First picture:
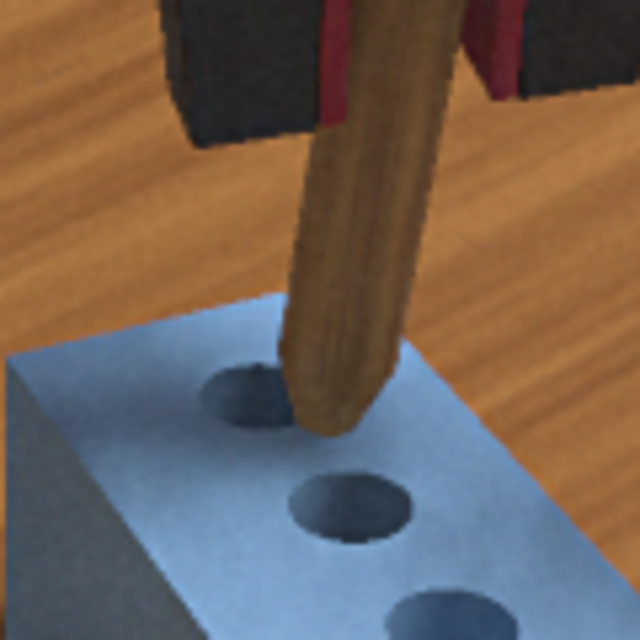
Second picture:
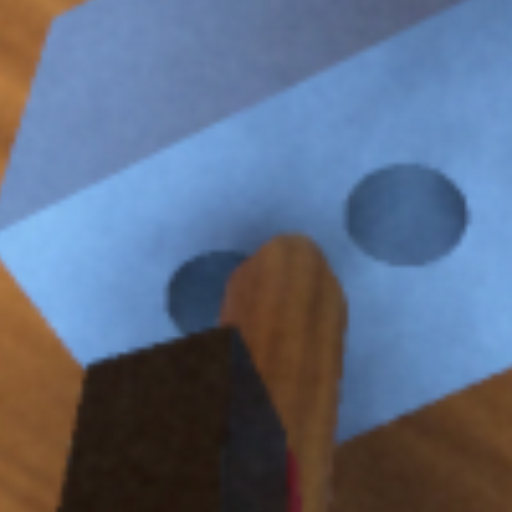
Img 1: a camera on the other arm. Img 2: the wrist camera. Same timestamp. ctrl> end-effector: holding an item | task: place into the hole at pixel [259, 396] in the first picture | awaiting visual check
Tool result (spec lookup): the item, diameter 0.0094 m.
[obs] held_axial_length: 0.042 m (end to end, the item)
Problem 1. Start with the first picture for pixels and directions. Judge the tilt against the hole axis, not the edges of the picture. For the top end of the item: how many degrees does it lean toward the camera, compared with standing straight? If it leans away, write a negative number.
-5°

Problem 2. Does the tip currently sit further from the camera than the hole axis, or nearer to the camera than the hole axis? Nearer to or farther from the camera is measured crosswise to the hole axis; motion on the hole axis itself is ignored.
nearer

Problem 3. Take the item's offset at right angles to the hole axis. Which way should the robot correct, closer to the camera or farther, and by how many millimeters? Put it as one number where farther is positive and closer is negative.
+6 mm

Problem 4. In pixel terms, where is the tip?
(326, 421)

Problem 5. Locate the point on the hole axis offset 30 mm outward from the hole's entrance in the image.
(282, 51)

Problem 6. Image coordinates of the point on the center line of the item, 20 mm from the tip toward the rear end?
(367, 185)

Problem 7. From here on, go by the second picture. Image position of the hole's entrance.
(225, 301)

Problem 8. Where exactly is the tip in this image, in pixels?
(293, 258)

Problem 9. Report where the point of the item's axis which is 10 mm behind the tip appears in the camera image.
(278, 348)

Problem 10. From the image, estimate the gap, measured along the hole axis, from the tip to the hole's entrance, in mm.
2

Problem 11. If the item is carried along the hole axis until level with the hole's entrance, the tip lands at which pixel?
(294, 243)

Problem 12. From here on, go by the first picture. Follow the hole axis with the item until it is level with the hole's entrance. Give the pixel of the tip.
(324, 440)
